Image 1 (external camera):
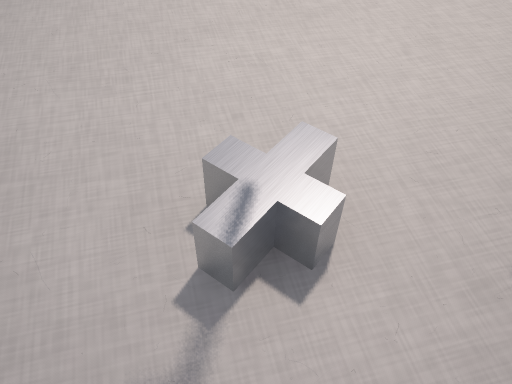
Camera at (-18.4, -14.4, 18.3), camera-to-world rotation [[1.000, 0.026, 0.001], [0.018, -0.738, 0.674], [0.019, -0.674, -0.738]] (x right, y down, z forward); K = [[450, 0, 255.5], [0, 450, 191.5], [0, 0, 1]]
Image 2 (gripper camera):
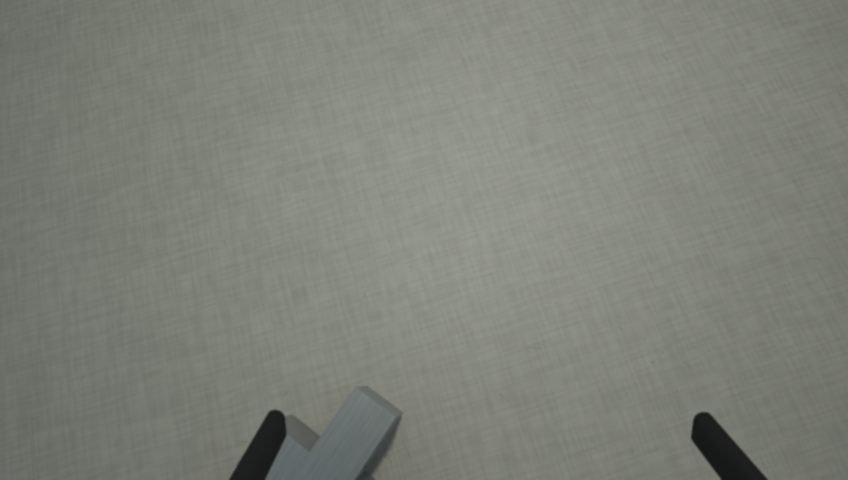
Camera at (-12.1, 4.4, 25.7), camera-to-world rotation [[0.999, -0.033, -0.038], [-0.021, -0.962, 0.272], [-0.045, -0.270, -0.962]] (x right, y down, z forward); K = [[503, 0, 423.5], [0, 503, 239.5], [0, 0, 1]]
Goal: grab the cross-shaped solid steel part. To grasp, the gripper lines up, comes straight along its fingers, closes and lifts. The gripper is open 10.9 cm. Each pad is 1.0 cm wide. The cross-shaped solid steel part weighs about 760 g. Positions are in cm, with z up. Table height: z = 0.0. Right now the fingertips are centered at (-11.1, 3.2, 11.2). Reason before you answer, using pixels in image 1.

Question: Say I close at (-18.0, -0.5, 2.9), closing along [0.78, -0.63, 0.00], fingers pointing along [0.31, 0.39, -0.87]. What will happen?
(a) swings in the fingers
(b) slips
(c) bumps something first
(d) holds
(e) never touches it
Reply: Open fingertips: (182, 142) and (368, 259)
Their height above the table: 2.9 cm
Way in: clear.
The fingers overlap it by 0.9 cm from their tips.
Width at the pads: 6.6 cm
Once gripped, the pads press on it head-on.
Weight: about 760 g
Center of mass: (270, 200)
The pads can hold that.
Answer: d
